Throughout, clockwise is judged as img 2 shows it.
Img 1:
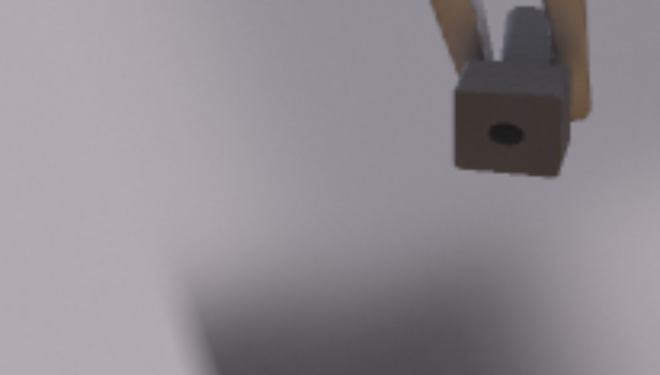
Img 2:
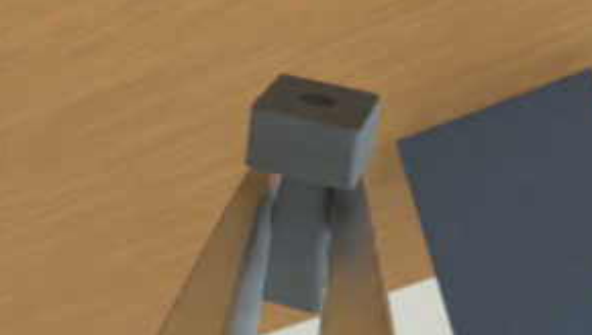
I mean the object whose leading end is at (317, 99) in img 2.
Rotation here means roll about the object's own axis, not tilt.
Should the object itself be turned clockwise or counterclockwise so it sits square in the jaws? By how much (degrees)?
counterclockwise, 12°
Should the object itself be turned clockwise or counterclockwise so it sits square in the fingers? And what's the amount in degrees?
counterclockwise, 12°
